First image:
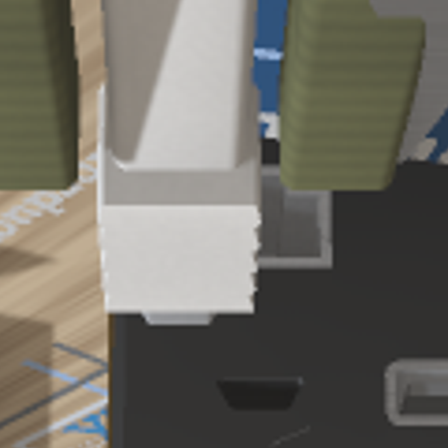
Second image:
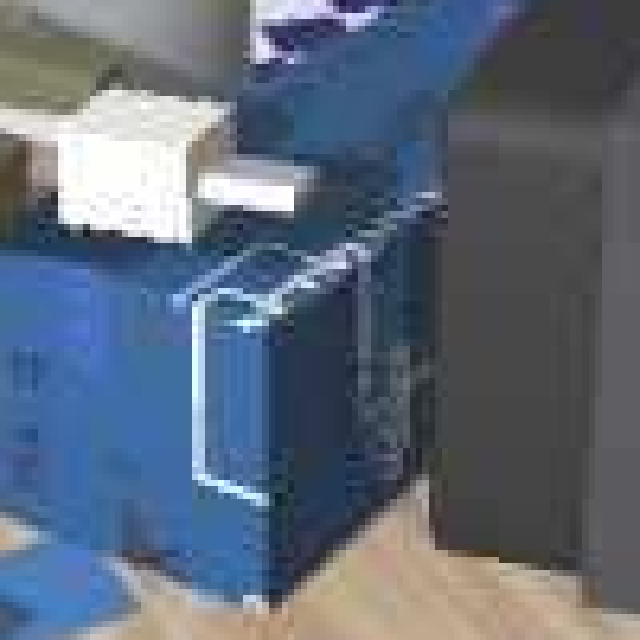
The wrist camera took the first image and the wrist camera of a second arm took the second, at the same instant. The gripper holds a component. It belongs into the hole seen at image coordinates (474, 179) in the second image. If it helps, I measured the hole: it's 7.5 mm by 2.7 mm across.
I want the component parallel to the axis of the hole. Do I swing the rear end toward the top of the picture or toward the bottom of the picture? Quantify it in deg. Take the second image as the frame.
0 degrees

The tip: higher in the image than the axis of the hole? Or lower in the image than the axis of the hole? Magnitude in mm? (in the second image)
3.5 mm lower

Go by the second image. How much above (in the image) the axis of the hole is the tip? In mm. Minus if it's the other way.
-3.5

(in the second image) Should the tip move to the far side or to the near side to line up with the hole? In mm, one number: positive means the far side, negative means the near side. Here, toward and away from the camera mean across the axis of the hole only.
6.7

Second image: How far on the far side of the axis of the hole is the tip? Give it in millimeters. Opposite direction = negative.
-6.7

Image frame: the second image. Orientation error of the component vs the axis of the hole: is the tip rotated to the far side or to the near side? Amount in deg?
0 degrees
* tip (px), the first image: (179, 312)
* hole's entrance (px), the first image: (260, 393)
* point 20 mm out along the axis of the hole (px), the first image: (272, 284)
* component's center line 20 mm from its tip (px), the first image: (179, 177)
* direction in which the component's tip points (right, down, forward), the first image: [0.00, 0.30, 0.95]
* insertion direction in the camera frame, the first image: [0.00, 0.31, 0.95]
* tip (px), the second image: (305, 188)
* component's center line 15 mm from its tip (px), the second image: (165, 166)
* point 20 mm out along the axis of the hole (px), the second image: (290, 151)
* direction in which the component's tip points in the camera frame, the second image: [0.98, 0.13, -0.15]
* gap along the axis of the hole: 15.4 mm
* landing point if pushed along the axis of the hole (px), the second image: (451, 210)
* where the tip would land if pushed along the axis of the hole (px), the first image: (179, 393)
